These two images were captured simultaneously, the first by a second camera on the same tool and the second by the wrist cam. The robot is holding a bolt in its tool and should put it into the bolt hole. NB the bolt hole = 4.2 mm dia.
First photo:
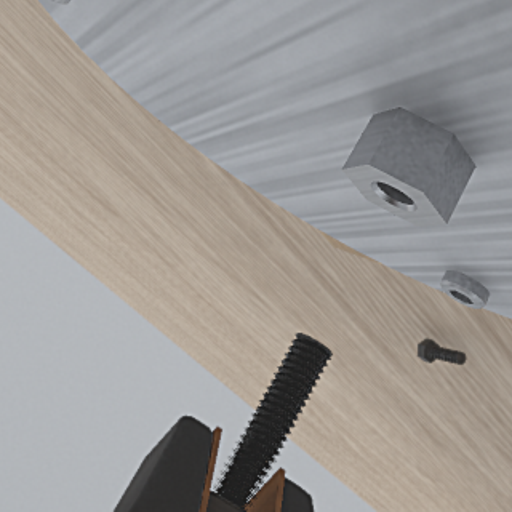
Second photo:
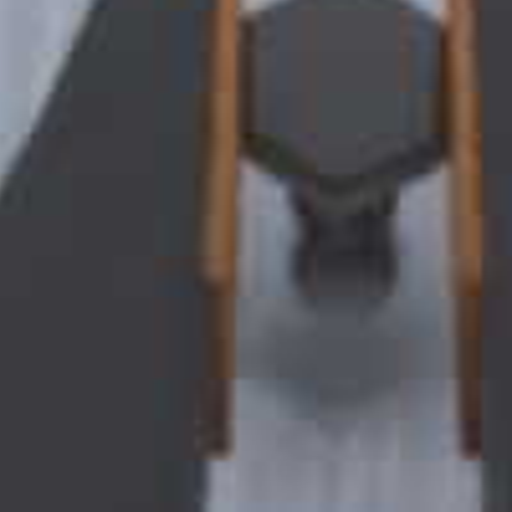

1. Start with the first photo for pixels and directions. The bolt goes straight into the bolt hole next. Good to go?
Yes. It's lined up and straight, so push it straight in.
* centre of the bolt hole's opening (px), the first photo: [393, 196]
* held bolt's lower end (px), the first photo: [315, 343]
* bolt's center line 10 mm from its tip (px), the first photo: [257, 449]
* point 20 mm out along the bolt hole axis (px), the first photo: [290, 387]
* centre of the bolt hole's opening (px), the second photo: [344, 265]
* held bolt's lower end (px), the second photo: [344, 193]
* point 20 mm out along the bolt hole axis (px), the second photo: [344, 167]
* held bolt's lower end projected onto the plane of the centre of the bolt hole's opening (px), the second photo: [344, 268]
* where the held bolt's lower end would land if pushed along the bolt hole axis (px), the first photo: [394, 196]
